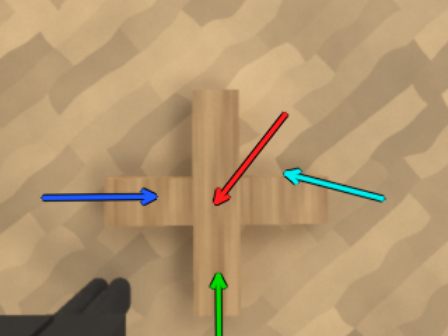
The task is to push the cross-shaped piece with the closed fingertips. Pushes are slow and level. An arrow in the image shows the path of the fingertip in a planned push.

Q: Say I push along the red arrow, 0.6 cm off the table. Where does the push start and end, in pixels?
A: From [285, 114] to [216, 202]

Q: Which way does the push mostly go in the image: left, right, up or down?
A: down

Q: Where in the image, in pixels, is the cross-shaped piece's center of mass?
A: [217, 199]

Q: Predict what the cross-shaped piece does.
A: It slides along with almost no turn.
